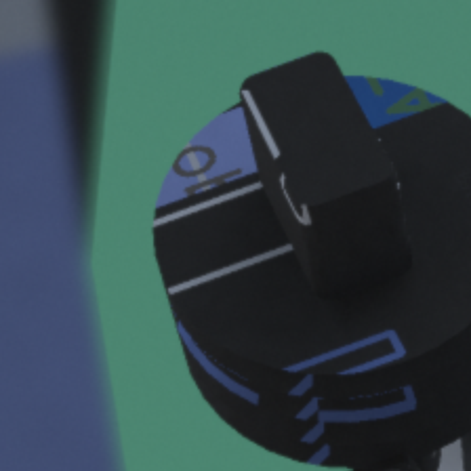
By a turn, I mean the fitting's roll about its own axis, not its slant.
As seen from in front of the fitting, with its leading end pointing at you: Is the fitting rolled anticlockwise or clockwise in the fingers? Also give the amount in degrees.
Anticlockwise, 17 degrees

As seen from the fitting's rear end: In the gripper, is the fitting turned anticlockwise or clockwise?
Clockwise

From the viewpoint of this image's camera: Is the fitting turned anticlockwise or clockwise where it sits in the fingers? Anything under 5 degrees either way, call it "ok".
Anticlockwise
